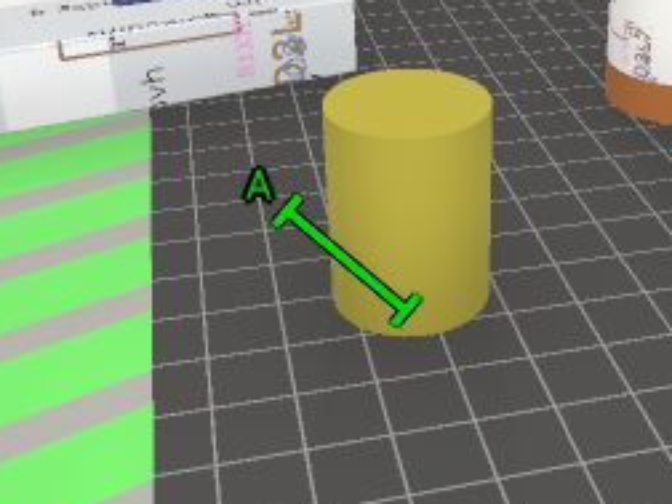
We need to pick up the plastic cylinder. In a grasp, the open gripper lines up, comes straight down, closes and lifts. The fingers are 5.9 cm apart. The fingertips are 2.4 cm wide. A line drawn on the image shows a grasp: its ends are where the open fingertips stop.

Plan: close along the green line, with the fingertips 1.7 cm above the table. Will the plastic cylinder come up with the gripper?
Yes.
